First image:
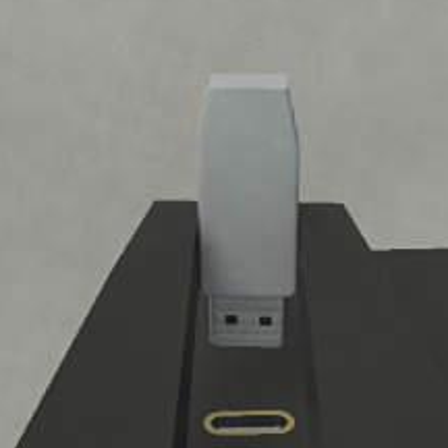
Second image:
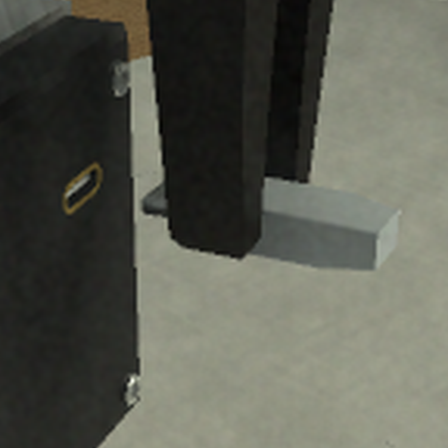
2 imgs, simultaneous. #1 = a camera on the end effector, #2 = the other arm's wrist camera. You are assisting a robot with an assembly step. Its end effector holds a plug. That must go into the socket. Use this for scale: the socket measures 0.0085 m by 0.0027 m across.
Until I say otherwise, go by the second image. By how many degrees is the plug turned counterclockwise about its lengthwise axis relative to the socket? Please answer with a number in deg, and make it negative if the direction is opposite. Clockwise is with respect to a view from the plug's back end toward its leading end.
-4

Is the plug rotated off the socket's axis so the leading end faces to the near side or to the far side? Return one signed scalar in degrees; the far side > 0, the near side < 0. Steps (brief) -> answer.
If it were straight, the plug would be seen about 66° from end-on
It's seen about 66° from end-on
Its back end leans 66 - 66 = 0°
=> 0

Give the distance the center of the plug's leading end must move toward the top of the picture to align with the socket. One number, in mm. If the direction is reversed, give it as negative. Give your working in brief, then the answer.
Leading end at [155, 195], socket at [82, 188]
Gap along the axis ≈ 10.2 mm
Pushed straight in, it lands at [82, 181]
Its miss has a component of 5.9 px toward the top of the picture
Scale that way ≈ 7.97 px/mm
Offset = 5.9 / 7.97 = 0.7 mm
=> -0.7
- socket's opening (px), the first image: [249, 422]
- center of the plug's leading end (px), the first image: [248, 342]
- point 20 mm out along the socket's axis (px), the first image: [247, 254]
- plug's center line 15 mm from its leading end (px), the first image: [248, 212]
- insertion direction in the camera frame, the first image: [0.02, 0.98, 0.19]
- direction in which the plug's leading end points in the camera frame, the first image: [0.01, 0.98, 0.19]
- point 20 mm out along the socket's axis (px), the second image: [229, 215]
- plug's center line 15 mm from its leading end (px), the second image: [268, 217]
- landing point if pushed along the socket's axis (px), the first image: [249, 427]
